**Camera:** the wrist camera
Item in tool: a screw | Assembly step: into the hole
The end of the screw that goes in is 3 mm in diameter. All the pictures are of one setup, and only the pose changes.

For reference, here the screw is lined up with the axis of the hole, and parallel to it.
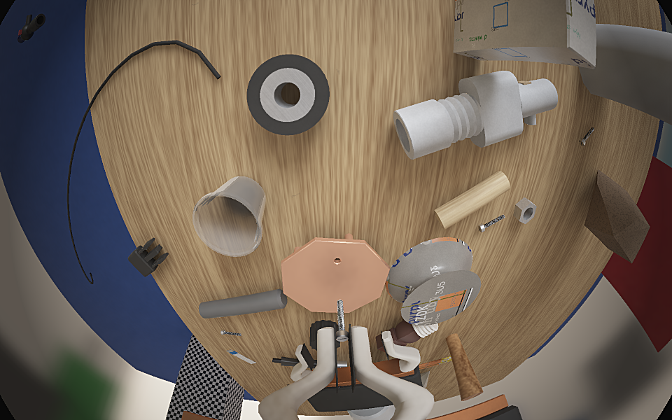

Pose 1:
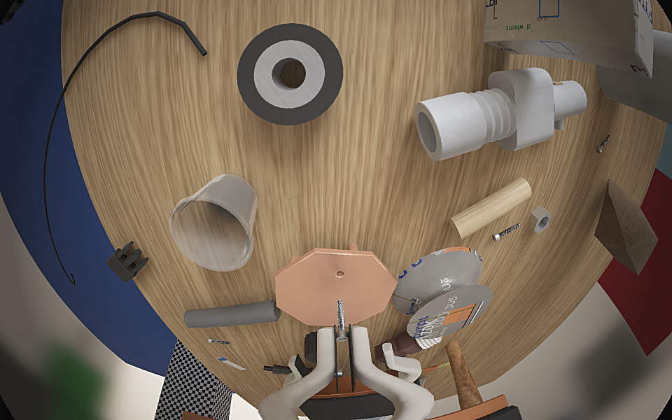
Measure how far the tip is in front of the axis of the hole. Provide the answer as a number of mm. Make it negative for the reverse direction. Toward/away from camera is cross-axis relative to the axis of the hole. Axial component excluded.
-6.8

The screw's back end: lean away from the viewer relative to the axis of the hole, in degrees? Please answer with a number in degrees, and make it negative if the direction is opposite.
-2

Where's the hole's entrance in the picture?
(339, 274)

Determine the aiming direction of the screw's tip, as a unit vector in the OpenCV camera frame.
[-0.04, -0.51, 0.86]

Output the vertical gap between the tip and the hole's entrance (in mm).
12.0 mm

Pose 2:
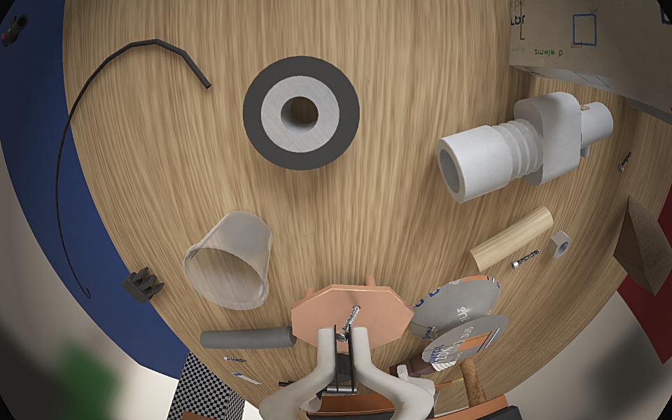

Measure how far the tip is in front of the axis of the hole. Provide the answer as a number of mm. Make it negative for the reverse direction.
1.3

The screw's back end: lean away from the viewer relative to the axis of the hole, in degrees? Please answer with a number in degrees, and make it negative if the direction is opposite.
-14

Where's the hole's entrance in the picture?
(356, 308)

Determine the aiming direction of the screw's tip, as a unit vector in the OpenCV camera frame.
[0.40, -0.30, 0.87]

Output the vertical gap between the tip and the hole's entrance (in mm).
1.1 mm

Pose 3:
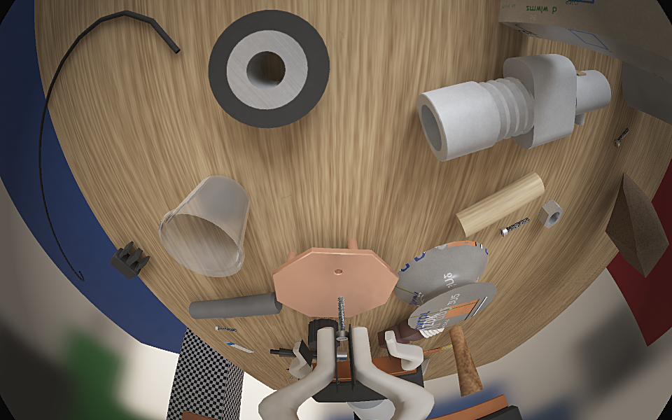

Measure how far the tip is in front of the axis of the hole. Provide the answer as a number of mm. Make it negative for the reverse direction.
-6.1

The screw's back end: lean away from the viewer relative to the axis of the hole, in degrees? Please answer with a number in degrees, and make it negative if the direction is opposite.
0

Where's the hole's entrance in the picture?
(338, 272)

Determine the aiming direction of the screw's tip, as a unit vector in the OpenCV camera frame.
[-0.01, -0.63, 0.78]

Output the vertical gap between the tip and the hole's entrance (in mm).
11.3 mm

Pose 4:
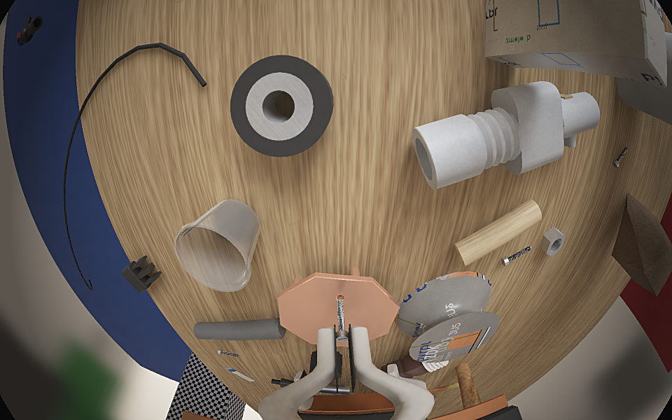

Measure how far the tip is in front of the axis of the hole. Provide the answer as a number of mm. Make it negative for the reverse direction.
2.7

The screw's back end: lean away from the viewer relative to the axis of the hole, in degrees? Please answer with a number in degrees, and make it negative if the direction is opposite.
2

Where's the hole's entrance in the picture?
(340, 298)

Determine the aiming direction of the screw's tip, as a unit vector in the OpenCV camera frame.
[-0.04, -0.51, 0.86]

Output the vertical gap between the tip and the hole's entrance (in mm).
4.2 mm

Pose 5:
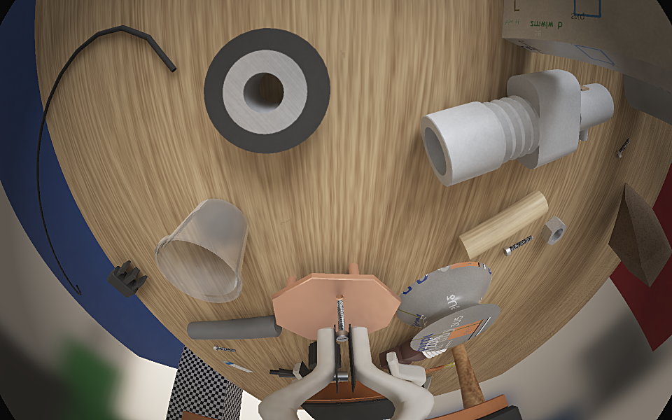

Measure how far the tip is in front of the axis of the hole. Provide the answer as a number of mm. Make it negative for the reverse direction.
-3.3

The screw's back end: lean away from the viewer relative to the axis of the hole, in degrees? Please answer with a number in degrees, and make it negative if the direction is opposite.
-5

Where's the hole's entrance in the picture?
(339, 297)

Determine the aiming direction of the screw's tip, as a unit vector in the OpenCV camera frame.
[-0.04, -0.51, 0.86]

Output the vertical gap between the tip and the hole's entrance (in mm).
0.3 mm

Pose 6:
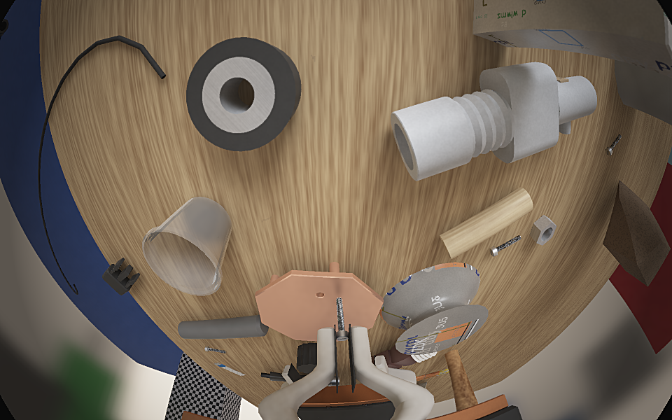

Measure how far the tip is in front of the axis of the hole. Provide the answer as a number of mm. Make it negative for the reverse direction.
-0.8

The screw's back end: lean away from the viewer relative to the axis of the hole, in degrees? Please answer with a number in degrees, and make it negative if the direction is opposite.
4

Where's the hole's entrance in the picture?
(320, 295)

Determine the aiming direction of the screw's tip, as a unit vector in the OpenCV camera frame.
[-0.06, -0.60, 0.80]

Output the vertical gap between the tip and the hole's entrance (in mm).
1.7 mm

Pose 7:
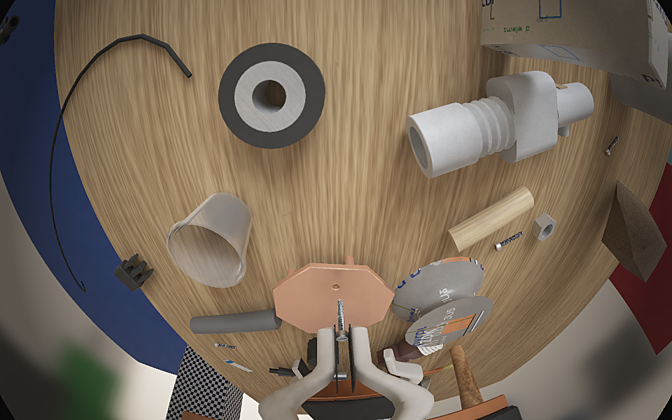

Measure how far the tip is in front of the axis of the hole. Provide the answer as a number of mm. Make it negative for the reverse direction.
-0.8

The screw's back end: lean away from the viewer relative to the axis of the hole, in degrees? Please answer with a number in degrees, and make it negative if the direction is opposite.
-2

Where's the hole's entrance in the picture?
(335, 287)

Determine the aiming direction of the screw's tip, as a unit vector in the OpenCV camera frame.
[-0.04, -0.51, 0.86]

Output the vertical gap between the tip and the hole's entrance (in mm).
8.4 mm
